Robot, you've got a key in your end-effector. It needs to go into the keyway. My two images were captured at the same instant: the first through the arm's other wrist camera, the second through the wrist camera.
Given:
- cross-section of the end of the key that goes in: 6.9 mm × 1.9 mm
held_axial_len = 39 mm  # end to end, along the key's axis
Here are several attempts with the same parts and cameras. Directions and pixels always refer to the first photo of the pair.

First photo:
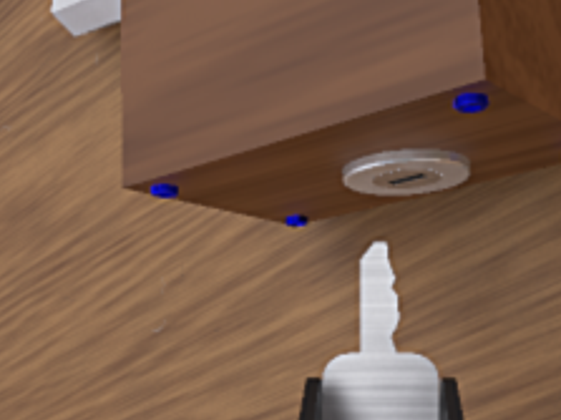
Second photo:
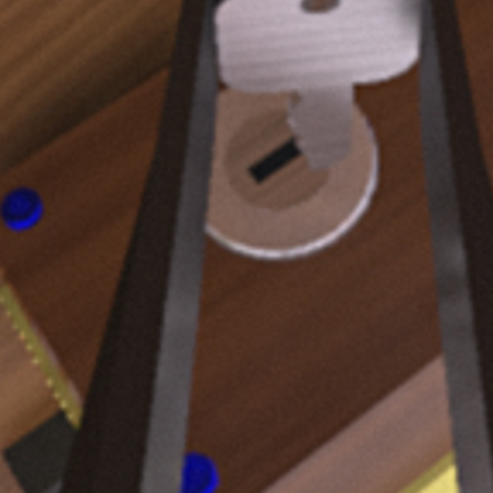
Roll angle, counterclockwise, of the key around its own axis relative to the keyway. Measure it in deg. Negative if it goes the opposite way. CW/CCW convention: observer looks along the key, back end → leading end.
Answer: -28
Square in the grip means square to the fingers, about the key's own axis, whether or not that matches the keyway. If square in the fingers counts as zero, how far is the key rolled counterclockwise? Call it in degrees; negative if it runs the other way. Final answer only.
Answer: 7
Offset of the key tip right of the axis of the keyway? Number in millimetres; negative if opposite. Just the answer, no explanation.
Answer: -5.4
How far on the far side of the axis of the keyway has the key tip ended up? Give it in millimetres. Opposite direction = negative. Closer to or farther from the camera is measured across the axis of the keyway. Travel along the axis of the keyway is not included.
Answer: -6.7
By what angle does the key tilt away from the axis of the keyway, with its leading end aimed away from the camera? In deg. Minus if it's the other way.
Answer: -2
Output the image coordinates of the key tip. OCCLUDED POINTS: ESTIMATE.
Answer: [381, 243]
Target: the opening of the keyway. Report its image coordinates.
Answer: [407, 179]
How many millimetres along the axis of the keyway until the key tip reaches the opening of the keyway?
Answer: 13.1 mm

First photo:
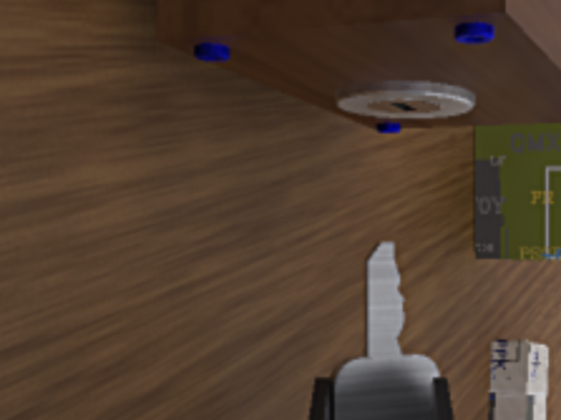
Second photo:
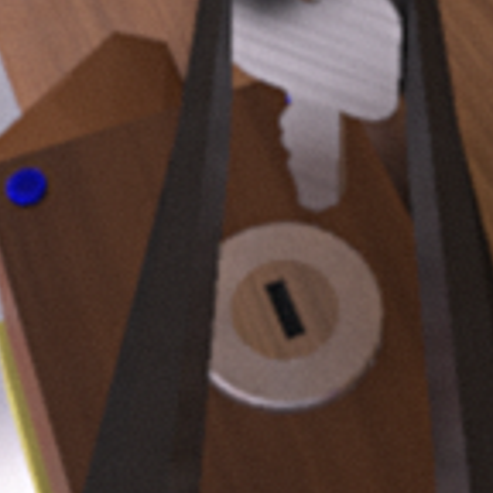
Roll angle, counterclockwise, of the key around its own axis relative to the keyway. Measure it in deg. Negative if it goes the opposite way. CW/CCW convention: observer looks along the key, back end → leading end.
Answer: 41
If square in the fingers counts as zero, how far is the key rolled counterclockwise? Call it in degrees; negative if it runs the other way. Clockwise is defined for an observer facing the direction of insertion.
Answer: -26
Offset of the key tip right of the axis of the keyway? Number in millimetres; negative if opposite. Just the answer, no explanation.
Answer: -2.6
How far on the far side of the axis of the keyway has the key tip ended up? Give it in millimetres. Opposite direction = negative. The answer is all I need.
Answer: -0.3
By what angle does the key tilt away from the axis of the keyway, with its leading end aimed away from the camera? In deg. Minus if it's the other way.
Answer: -3
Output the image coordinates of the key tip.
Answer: [385, 242]
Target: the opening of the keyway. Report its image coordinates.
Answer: [404, 106]
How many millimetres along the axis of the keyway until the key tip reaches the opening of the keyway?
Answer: 23.3 mm

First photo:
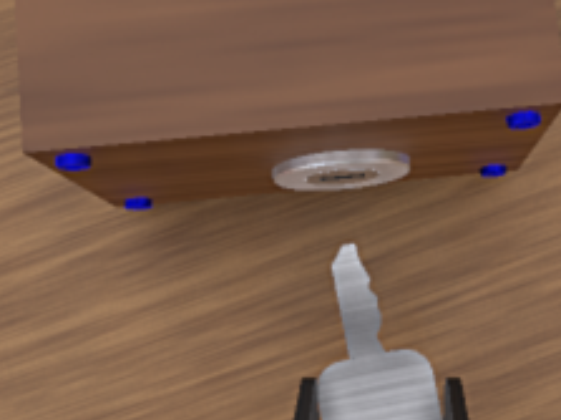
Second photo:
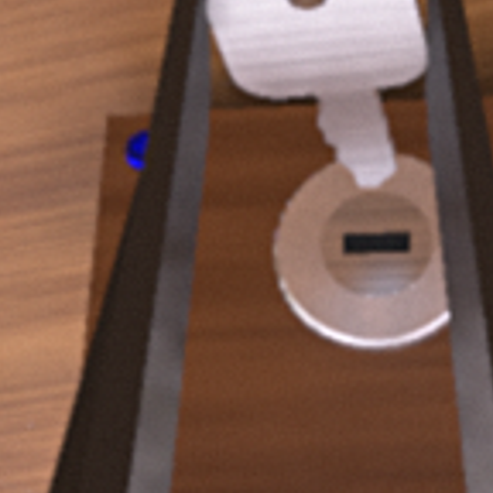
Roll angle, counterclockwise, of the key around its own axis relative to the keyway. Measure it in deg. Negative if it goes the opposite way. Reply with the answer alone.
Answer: 0
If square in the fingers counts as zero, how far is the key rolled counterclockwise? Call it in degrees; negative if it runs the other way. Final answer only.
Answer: 0
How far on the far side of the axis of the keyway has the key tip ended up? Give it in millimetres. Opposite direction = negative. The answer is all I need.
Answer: 1.7
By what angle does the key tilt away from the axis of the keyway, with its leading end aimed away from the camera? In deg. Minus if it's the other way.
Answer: -2
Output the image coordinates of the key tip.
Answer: [348, 245]
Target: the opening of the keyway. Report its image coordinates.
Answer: [342, 177]
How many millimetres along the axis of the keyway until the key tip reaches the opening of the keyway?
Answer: 11.7 mm

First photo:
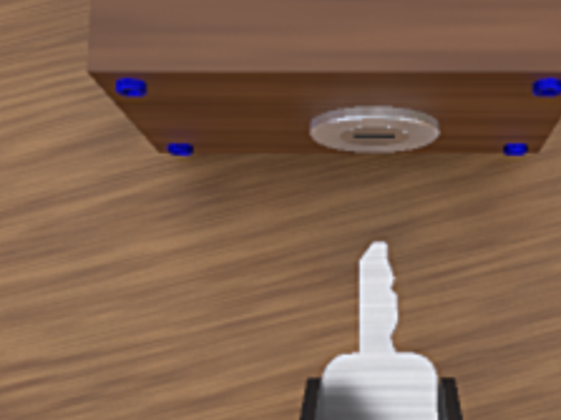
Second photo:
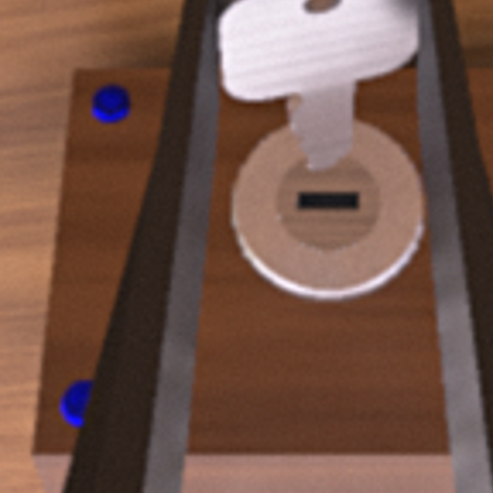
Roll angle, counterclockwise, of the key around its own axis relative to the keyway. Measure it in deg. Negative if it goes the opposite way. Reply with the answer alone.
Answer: 13
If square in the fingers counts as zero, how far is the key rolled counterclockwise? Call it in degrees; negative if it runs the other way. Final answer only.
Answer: 13
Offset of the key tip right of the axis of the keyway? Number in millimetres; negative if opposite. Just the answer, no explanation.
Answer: 1.2
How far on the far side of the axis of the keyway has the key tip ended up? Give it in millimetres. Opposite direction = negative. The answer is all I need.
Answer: -5.3
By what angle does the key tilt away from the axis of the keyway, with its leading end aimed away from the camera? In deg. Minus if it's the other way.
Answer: 0
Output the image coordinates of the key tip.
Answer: [380, 243]
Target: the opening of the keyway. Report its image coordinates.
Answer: [374, 136]
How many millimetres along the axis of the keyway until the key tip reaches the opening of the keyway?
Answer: 20.8 mm

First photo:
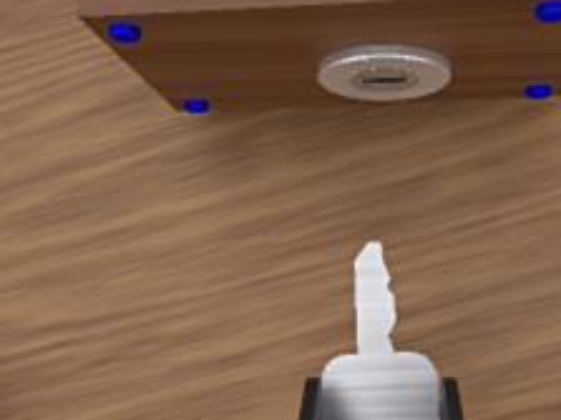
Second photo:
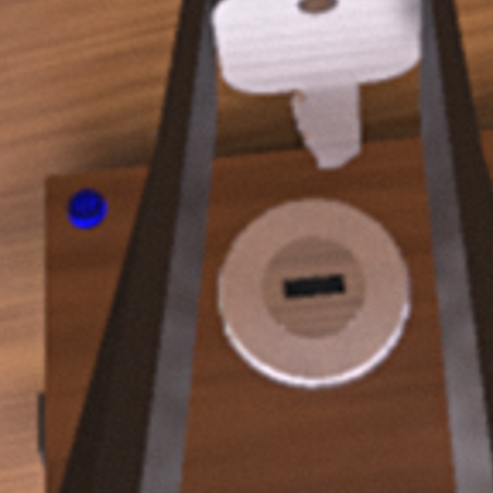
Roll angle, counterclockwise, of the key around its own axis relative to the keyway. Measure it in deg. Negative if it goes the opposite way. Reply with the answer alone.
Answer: 0
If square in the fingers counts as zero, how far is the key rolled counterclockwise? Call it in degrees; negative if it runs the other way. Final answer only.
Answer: 6
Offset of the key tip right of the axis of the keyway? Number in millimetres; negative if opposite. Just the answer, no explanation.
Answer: -1.9
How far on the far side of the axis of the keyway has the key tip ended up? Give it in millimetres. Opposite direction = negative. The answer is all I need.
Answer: 2.4
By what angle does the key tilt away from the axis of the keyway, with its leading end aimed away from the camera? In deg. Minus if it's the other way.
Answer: 0
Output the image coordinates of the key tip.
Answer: [374, 243]
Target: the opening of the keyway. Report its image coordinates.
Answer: [384, 80]
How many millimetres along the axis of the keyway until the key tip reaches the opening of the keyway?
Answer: 29.0 mm

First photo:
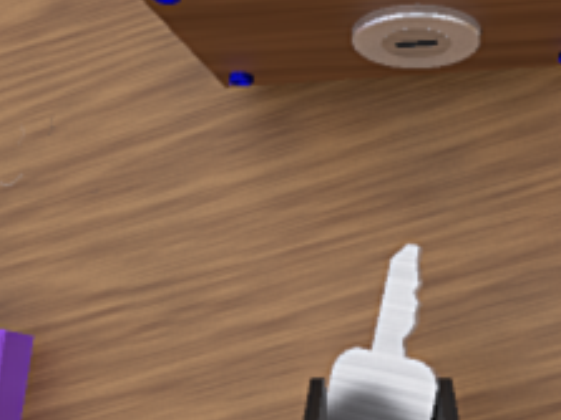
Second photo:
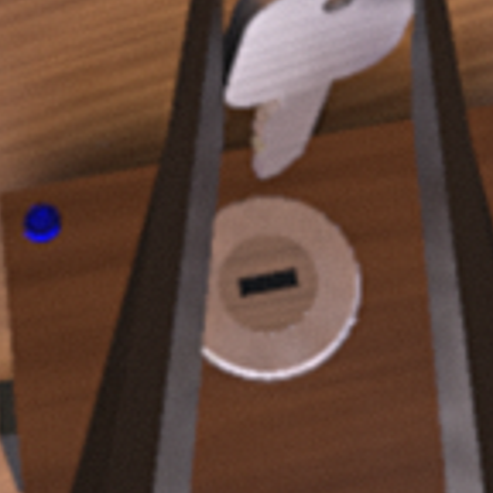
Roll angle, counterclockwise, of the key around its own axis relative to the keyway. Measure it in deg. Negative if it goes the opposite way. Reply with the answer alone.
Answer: 15
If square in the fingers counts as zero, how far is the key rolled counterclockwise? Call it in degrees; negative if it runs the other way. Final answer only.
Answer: 26
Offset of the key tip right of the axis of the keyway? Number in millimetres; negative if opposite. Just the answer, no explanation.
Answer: -0.1
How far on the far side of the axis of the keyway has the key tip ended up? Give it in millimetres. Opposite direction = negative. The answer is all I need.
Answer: -1.3
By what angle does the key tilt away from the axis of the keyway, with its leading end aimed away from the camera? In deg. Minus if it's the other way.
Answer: -5
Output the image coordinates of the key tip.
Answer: [415, 246]
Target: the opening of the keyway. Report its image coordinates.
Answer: [416, 43]
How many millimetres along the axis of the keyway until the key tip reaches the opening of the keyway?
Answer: 38.3 mm
